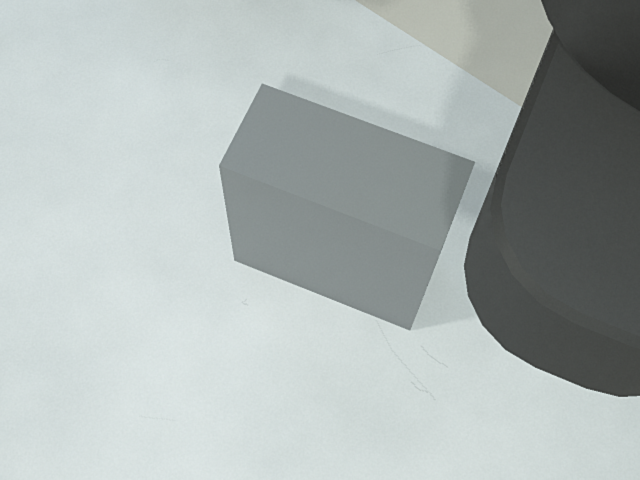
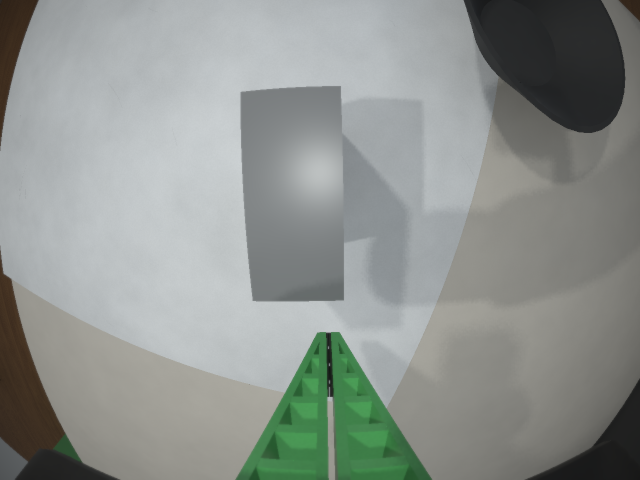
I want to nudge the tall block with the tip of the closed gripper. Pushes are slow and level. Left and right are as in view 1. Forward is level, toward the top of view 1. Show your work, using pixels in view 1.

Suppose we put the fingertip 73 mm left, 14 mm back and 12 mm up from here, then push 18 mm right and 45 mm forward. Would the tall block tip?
Center of mass: (341, 216)
Path: (301, 273) to (365, 132)
The push is 59 mm up, and the edge of the base is 15 mm past the center of mass.
Tipping takes table friction over about 0.3, and most tables have more.
Answer: Yes
